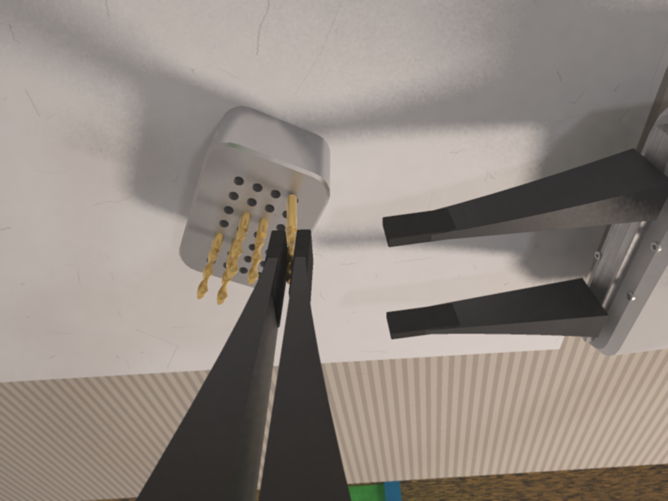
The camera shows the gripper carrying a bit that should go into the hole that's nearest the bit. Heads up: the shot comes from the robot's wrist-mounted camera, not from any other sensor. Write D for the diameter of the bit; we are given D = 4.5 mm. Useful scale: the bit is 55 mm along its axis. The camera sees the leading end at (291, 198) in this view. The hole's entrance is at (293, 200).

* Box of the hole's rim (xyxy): [288, 196, 298, 204]
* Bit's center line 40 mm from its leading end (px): (291, 253)
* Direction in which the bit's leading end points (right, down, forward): [-0.07, -0.64, 0.76]
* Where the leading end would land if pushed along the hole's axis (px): (292, 196)
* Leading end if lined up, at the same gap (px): (293, 202)
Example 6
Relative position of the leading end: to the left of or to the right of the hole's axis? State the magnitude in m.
Left, 0.0008 m
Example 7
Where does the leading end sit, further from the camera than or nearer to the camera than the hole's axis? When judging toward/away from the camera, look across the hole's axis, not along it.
Nearer
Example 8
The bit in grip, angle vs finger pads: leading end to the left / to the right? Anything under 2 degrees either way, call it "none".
Left
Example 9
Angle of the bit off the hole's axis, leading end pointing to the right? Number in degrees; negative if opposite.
-4
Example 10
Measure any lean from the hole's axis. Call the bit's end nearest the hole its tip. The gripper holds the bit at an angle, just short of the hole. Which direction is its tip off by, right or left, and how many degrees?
Left, 4 degrees
